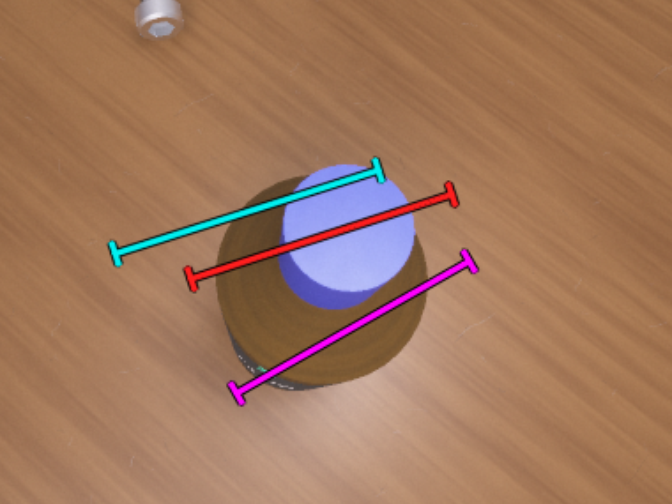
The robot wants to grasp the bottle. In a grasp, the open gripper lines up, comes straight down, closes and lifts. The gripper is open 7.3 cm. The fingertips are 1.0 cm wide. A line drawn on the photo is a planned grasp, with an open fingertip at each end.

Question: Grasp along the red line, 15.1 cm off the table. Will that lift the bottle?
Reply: Yes.
